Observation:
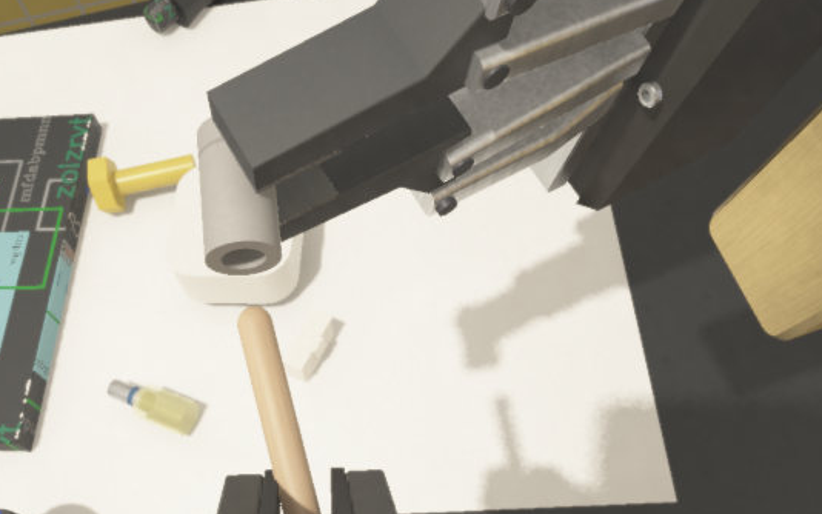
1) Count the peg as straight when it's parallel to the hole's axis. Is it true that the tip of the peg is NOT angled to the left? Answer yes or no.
no
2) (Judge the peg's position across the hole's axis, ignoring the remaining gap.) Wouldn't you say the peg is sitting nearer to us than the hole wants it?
Yes
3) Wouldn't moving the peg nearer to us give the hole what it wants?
No
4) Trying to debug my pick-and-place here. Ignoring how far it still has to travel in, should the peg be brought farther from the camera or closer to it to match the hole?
Farther
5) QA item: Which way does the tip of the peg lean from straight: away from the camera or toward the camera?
The tip leans 8° toward the camera.
